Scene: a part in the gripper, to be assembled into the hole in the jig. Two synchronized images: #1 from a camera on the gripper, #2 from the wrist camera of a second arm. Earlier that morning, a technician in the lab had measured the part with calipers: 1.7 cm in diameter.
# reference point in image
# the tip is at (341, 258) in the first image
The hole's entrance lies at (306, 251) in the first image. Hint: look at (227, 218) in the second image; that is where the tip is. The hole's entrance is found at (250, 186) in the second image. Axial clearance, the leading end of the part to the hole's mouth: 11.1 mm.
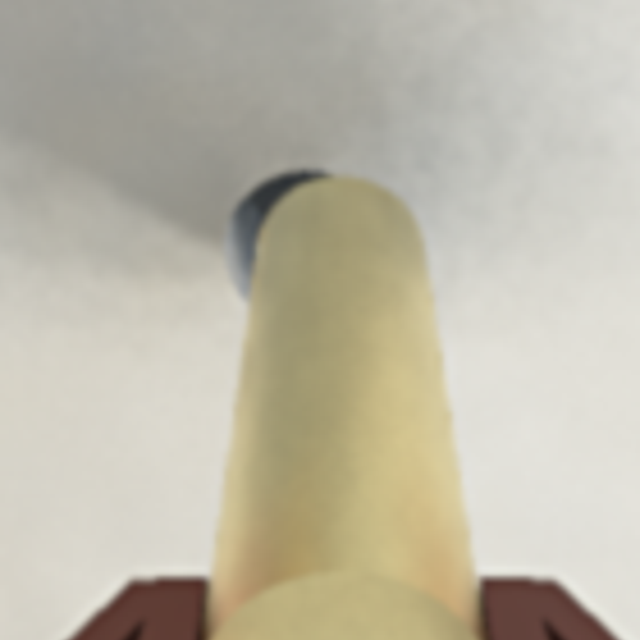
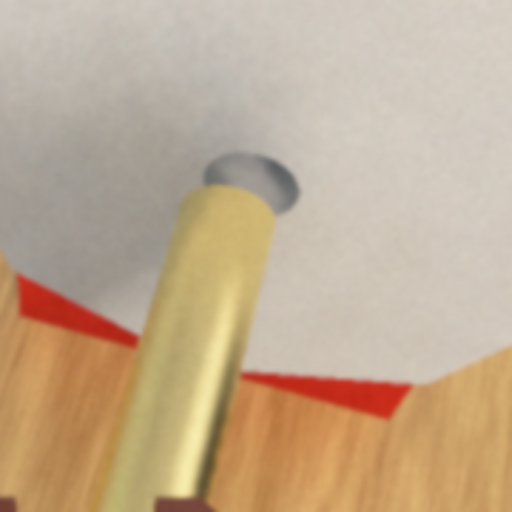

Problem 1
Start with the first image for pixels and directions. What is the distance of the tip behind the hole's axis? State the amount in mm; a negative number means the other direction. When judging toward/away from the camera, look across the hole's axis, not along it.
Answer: -2.7
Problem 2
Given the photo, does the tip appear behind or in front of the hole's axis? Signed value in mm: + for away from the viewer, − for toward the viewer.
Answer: -2.7
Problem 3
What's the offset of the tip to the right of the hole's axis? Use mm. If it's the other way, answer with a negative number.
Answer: 3.6
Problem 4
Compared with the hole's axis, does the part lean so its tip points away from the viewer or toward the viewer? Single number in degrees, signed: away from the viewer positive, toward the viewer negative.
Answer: -1
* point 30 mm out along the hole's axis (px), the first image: (299, 347)
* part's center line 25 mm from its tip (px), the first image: (341, 349)
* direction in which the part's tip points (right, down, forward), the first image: [0.00, -0.40, 0.92]
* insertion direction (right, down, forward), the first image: [0.00, -0.38, 0.92]
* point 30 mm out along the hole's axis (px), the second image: (211, 323)
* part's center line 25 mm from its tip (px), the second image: (194, 339)
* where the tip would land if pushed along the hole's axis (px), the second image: (241, 169)
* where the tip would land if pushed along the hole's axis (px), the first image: (341, 228)
